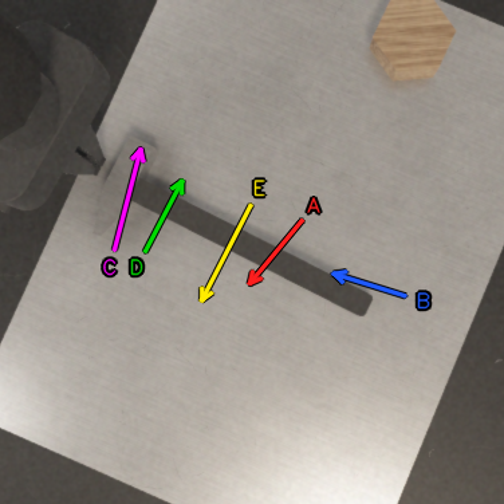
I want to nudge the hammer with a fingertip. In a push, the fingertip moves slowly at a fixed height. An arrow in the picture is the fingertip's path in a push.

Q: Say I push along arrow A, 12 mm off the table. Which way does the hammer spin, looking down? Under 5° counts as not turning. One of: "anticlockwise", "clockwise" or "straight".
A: clockwise
